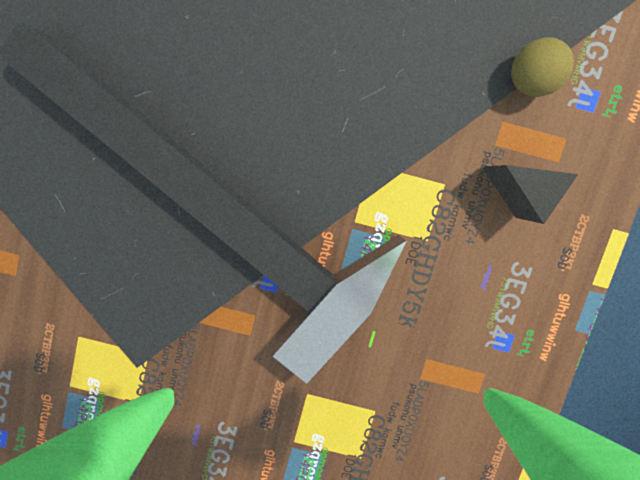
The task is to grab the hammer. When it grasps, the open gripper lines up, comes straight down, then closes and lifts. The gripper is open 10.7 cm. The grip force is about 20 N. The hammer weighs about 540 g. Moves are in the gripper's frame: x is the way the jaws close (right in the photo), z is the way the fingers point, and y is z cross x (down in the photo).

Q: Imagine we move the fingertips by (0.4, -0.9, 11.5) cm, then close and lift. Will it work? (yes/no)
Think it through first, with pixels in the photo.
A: Open fingertips: (248, 285) and (420, 284)
Their height above the table: 1.5 cm
Way in: clear.
The fingers overlap it by 1.2 cm from their tips.
They meet a corner or a slope.
That's too steep for friction to hold.
Answer: no

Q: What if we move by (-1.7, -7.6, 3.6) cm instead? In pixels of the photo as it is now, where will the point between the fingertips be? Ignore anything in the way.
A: (284, 175)

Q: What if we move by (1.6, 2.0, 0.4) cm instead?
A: (373, 442)

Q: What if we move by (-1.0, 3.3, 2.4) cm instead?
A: (304, 439)

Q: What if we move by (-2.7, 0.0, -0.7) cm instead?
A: (246, 408)

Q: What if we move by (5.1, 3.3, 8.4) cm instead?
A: (418, 371)

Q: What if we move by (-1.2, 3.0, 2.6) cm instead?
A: (298, 431)

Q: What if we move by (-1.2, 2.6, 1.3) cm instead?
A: (296, 443)
